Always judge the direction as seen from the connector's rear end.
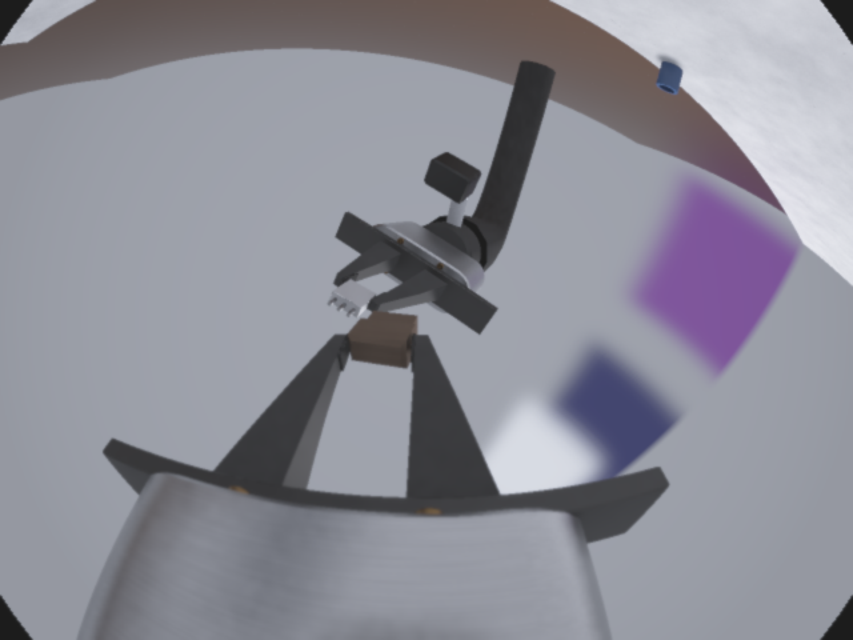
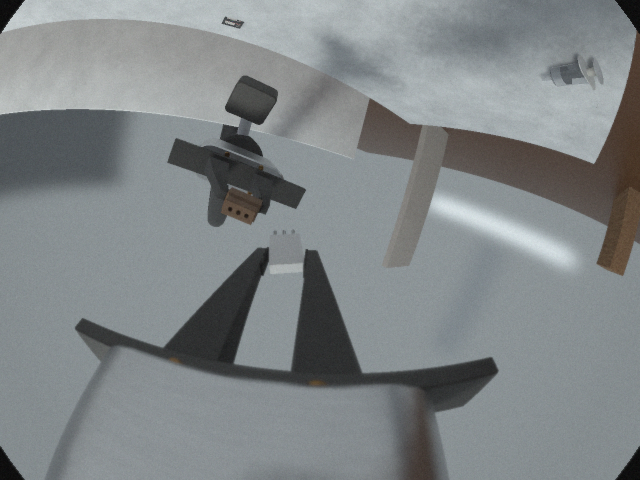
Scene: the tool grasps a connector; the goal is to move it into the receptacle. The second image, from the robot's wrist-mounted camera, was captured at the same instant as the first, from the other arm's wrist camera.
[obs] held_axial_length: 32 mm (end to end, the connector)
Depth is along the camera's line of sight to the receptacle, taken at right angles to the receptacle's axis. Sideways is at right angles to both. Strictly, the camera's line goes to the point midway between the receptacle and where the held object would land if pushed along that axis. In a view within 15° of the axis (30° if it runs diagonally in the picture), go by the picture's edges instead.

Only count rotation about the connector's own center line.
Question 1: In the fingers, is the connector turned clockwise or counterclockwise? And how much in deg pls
1 deg clockwise
